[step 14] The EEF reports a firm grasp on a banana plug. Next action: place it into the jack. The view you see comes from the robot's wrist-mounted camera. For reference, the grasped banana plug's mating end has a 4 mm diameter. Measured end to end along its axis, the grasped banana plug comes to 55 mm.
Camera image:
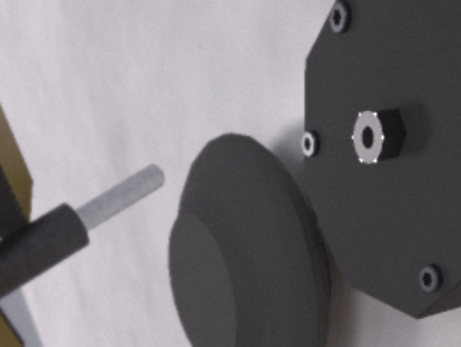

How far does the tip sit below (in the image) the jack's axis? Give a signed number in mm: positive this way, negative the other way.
-0.2

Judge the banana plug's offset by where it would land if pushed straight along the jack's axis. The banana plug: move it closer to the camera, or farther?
Farther

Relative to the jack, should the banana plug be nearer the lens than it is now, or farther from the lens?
Farther

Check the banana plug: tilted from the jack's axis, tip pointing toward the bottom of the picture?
No

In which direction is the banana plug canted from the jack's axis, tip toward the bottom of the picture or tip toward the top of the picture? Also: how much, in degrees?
17° up
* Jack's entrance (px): [367, 137]
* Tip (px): [159, 173]
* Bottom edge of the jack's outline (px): [368, 148]
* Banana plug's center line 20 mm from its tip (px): [65, 230]
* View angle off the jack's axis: 53°
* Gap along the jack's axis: 51.7 mm
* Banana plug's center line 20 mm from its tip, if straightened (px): [48, 193]
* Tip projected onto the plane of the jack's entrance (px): [397, 131]
